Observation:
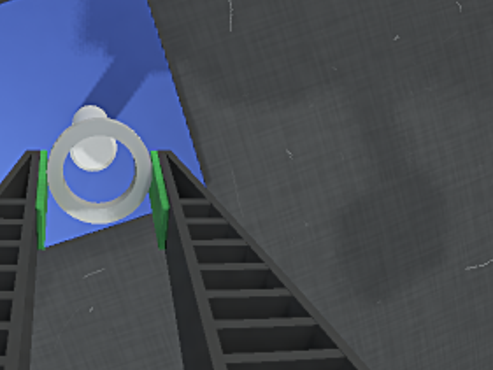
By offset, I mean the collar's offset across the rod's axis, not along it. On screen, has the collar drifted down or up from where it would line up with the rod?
Down

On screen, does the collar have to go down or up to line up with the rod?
Up

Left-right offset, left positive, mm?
-1.0 mm
